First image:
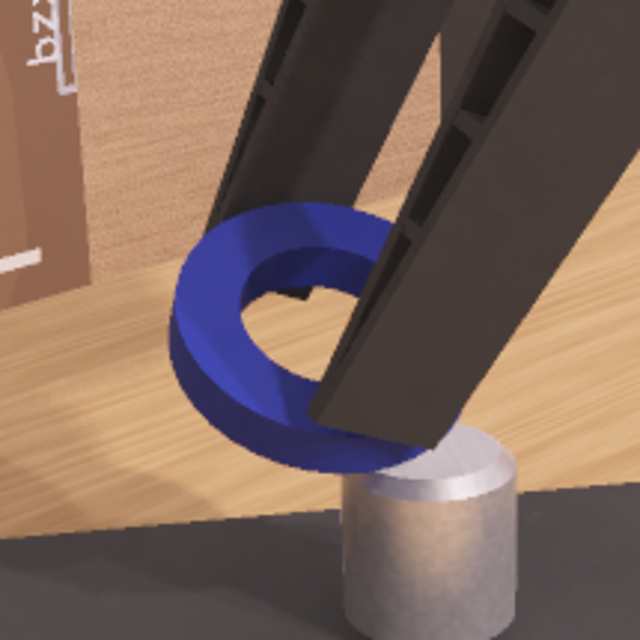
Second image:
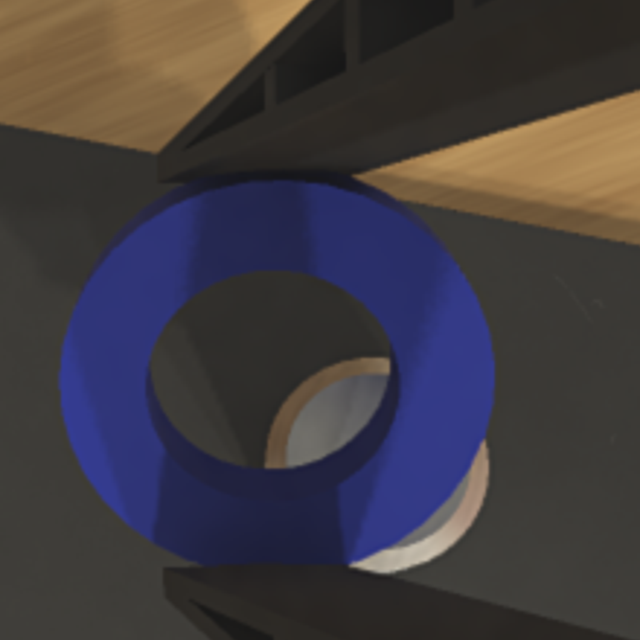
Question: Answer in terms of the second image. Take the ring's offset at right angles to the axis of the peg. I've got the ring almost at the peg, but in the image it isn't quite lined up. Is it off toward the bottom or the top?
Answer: top
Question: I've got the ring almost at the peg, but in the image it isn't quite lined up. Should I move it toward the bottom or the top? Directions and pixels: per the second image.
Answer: bottom
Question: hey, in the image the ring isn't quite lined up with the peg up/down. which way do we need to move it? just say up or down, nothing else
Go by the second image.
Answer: down
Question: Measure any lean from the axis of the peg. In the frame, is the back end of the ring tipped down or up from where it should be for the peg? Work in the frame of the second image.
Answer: down
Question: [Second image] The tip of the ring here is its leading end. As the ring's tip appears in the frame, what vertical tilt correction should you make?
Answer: Tip tilted down
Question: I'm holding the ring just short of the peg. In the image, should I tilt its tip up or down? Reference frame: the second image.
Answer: Down
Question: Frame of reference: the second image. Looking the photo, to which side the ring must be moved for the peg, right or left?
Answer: Right
